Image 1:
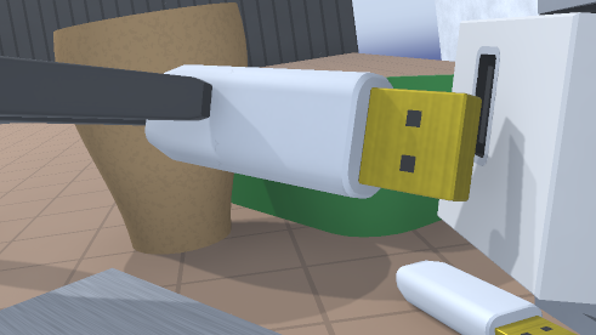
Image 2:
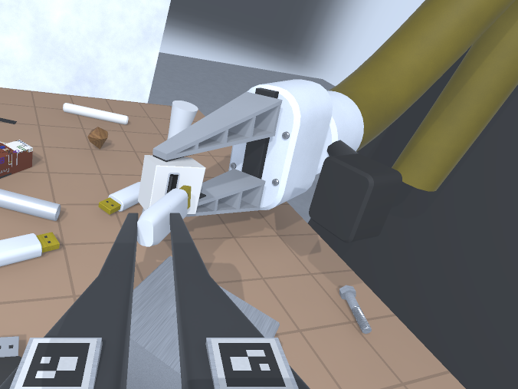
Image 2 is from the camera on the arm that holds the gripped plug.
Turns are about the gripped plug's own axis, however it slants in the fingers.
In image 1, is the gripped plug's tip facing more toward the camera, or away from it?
toward
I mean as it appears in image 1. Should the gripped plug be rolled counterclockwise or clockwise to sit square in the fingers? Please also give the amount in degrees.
clockwise, 0.6°
